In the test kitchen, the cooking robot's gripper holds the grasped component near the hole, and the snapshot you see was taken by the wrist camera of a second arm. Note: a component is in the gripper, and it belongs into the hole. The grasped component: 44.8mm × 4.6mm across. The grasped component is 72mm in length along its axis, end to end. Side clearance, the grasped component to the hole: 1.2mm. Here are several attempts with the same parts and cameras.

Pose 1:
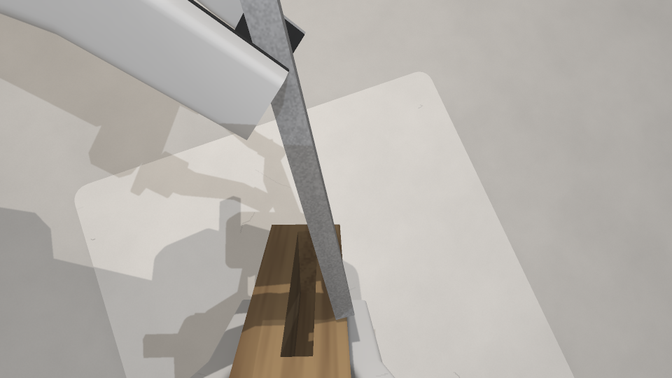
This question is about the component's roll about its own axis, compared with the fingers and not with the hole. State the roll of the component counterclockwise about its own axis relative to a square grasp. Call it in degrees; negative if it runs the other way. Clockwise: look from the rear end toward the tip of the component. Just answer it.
6
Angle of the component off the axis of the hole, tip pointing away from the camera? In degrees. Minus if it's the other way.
5
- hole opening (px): (303, 278)
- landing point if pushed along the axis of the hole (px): (332, 261)

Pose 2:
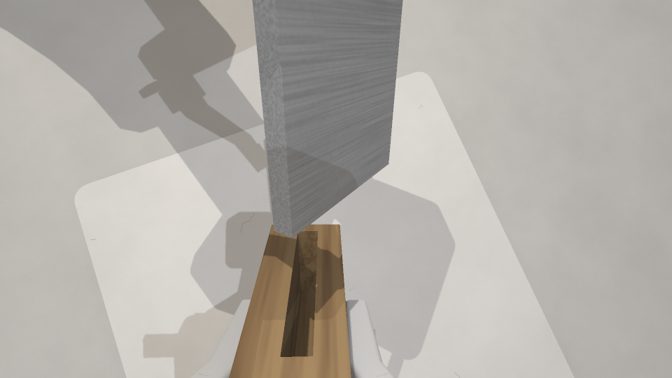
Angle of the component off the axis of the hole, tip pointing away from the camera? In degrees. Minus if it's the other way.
0
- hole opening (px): (303, 278)
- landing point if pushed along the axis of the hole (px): (341, 275)

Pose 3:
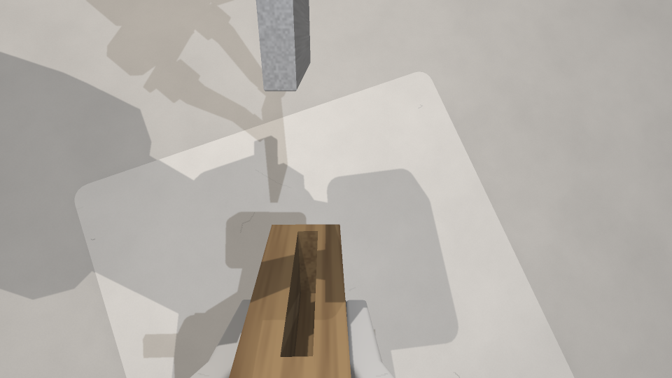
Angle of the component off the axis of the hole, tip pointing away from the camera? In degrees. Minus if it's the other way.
0
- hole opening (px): (303, 278)
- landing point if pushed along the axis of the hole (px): (303, 278)

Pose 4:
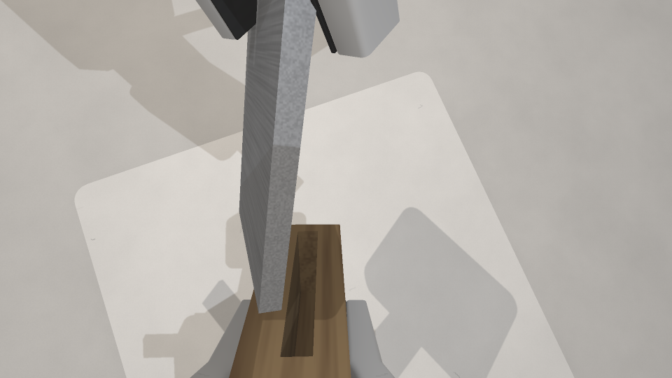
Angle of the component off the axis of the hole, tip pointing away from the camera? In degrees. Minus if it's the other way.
-3
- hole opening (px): (303, 278)
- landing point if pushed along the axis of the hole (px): (259, 280)

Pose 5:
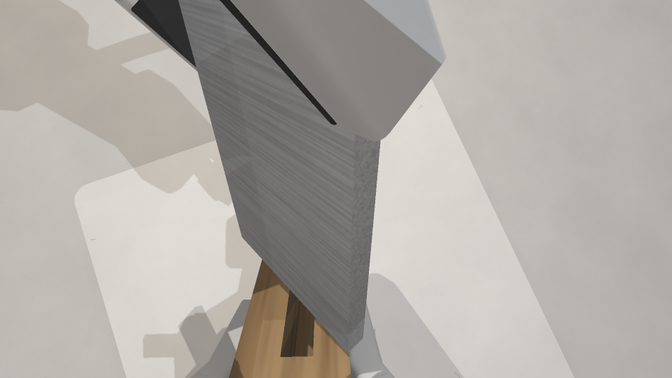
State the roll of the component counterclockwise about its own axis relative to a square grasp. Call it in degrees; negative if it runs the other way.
7
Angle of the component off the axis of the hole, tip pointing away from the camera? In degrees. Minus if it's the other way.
11
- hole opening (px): (303, 278)
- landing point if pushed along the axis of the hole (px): (294, 295)

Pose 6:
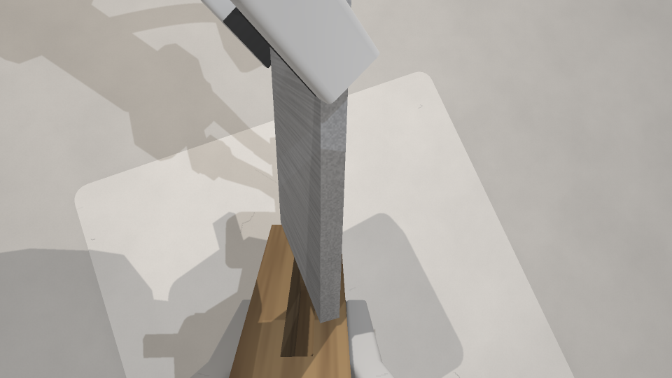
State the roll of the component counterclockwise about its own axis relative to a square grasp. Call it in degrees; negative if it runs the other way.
0
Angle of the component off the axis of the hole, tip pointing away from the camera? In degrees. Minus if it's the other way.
0
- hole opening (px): (303, 278)
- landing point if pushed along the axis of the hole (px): (304, 268)

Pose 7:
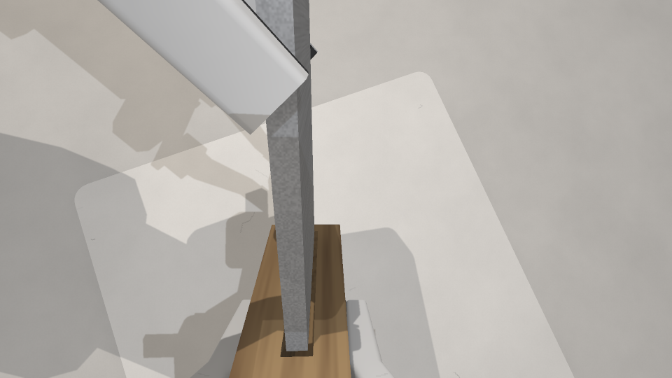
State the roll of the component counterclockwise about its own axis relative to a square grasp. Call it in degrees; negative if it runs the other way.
0
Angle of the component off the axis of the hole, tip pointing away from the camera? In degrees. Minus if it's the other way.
0
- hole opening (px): (303, 278)
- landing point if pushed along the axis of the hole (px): (303, 279)

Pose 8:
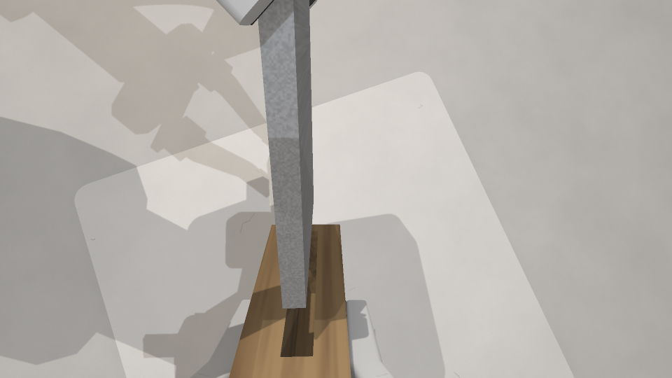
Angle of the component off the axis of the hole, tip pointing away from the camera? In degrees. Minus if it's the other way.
0
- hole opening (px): (303, 278)
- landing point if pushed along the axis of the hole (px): (303, 278)
